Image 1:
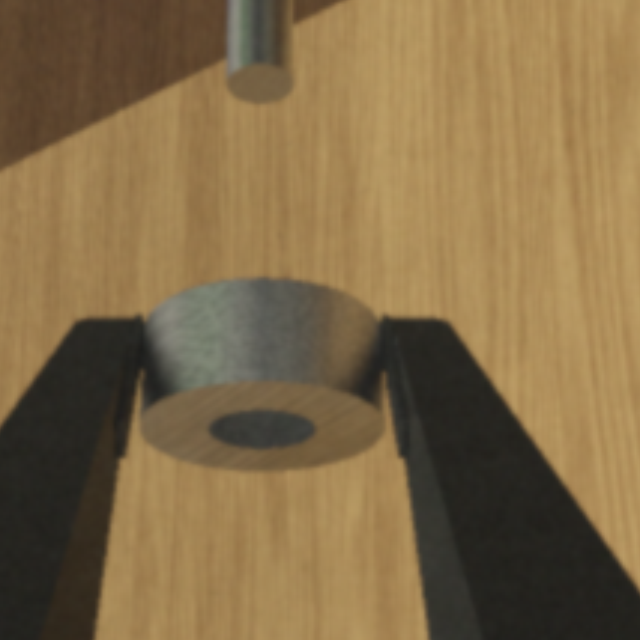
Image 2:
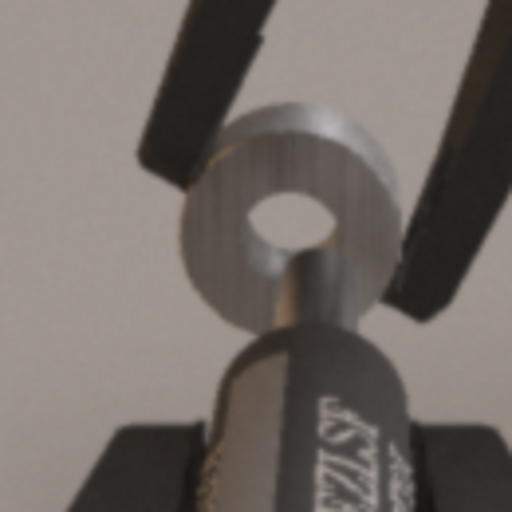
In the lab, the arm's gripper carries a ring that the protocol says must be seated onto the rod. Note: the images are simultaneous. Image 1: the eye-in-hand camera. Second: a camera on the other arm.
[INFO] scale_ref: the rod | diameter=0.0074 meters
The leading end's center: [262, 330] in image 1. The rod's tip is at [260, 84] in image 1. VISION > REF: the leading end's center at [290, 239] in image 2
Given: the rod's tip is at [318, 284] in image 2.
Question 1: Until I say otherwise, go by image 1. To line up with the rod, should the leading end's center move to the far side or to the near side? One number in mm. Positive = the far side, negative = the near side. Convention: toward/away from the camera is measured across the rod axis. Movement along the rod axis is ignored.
-7
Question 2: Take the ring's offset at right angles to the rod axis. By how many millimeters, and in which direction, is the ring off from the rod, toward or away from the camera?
7 mm away from the camera
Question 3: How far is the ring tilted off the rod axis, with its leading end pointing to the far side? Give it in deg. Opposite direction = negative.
0.0
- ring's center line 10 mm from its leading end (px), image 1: [262, 421]
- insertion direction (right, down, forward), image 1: [0.00, -0.86, 0.51]
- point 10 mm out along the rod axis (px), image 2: [320, 246]
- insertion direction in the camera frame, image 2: [-0.03, 0.38, -0.93]
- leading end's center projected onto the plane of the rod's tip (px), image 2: [279, 338]
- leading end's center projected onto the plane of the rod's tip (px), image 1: [262, 118]
